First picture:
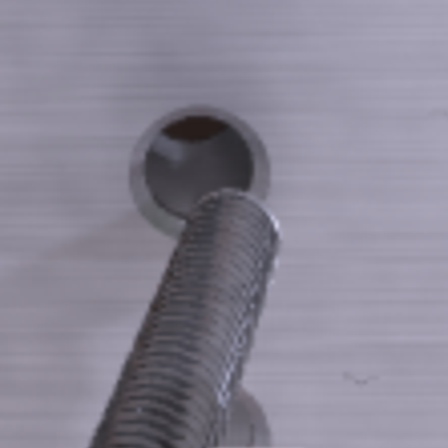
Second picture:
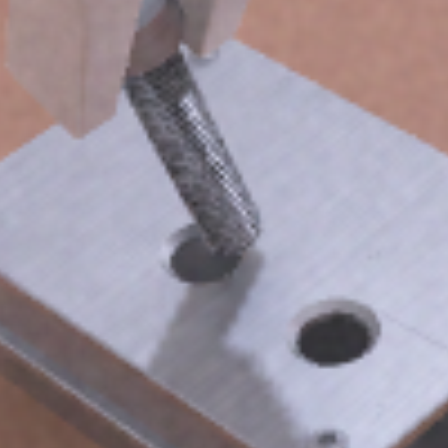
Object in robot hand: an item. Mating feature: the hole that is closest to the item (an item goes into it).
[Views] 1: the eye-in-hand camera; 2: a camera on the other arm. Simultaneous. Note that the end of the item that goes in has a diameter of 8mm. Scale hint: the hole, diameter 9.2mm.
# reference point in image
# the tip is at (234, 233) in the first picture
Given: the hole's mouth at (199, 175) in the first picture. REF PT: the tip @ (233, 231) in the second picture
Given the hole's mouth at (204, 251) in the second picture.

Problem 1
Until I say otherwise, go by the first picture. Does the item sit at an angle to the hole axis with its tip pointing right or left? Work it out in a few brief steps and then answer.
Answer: Tip at (234, 233)
20 mm back along its center line: (182, 374)
If it were straight, that would be at (255, 373)
The difference has a component of 72.5 px left
At about 14.33 px/mm, that's 72.5 / 14.33 = 5.1 mm
Its rear end leans asin(5.1 / 20) = 15° that way, so its tip points right
So: Right
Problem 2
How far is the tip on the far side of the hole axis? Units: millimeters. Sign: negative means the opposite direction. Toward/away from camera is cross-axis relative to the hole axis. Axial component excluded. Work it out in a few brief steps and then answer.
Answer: The first picture: tip at (234, 233), hole at (199, 175)
The second picture: tip at (233, 231), hole at (204, 251)
Let g be the gap along the axis, d the offset away from the first picture's camera, and s the offset to the right in the first picture
s ≈ 2.2 mm
In the first picture it looks 4.7 mm out along the axis: 0.43 g + 0.9 d - 0.01 s = 4.7
In the second picture it looks 1.9 mm out along the axis: 0.74 g - 0.49 d + 0.46 s = 1.9
Solving: g = 3.6 mm, d = 3.6 mm
So: 3.6
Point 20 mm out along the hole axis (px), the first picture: (214, 302)
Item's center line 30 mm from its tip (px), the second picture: (159, 84)
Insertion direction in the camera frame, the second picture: [0.06, 0.75, 0.66]
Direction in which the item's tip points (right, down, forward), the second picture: [0.21, 0.58, 0.78]
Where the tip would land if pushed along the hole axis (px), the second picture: (236, 251)
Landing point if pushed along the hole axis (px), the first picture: (231, 212)
